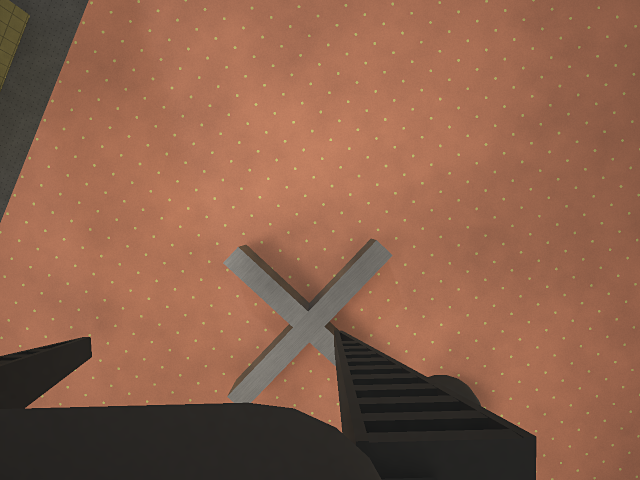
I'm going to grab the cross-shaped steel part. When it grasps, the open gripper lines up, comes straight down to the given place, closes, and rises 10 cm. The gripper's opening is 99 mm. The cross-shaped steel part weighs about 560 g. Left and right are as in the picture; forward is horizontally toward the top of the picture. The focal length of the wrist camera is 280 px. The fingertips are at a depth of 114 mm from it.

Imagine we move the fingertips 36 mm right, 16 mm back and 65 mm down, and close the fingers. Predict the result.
It's held firmly, and lifts cleanly.

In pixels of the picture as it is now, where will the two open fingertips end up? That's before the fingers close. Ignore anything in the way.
(230, 326) and (384, 322)
